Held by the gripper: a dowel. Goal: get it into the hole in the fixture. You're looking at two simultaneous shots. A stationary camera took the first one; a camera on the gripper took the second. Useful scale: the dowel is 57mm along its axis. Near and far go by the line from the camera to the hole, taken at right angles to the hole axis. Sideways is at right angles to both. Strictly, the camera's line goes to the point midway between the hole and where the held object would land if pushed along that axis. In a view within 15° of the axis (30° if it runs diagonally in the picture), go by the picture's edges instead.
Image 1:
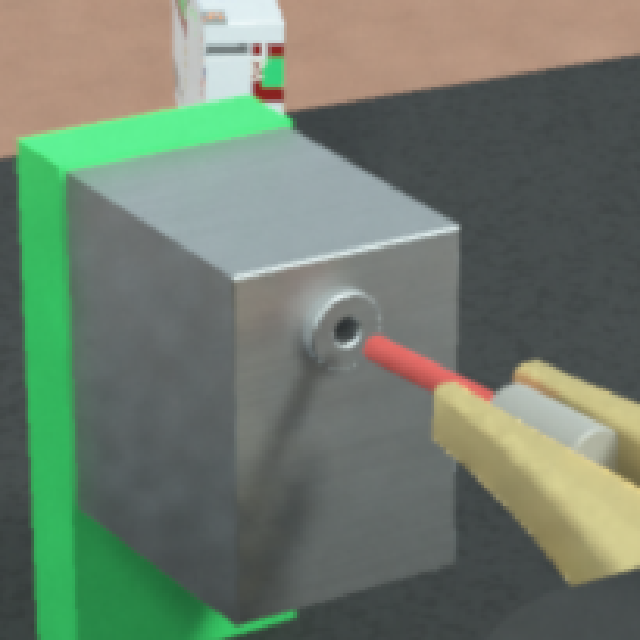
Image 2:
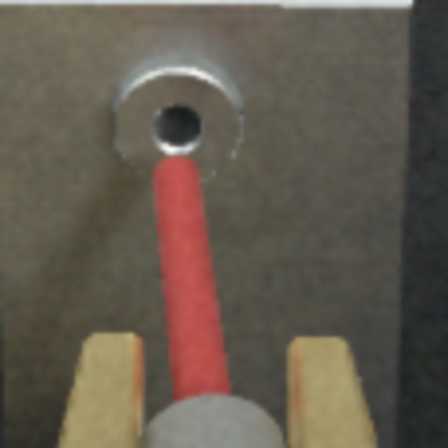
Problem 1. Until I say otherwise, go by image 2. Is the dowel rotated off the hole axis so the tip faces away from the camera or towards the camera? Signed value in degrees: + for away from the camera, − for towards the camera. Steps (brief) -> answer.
If it were straight, the dowel would be seen about 35° from end-on
It's seen about 35° from end-on
Its rear end leans 35 - 35 = 0°
=> 0
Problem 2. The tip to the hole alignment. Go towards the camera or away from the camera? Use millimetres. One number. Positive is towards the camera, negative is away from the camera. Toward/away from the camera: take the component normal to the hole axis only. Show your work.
Image 2: tip at (176, 176), hole at (177, 129)
Image 1: tip at (374, 348), hole at (347, 331)
Let g be the gap along the axis, d the offset away from image 2's camera, and s the offset to the right in image 2
s ≈ 0.0 mm
In image 2 it looks 4.5 mm out along the axis: 0.55 g + 0.84 d = 4.5
In image 1 it looks -0.1 mm across the axis (down is positive): 0.8 d - 0.6 s = -0.1
Solving: g = 8.4 mm, d = -0.1 mm
=> -0.1
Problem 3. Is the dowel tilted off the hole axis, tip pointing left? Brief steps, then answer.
Tip at (176, 176)
30 mm back along its center line: (203, 404)
If it were straight, that would be at (169, 406)
The difference has a component of 34.0 px right
At about 12.38 px/mm, that's 34.0 / 12.38 = 2.7 mm
Its rear end leans asin(2.7 / 30) = 5° that way, so its tip points left
=> Yes
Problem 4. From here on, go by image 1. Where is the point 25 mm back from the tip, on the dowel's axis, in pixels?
(468, 396)
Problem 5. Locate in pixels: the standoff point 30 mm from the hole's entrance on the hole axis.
(445, 393)
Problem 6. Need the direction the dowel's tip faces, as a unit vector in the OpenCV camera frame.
[-0.70, -0.38, 0.61]
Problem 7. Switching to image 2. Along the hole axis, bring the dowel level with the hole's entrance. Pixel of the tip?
(177, 127)
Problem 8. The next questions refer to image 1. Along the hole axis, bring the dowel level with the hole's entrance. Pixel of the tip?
(347, 330)
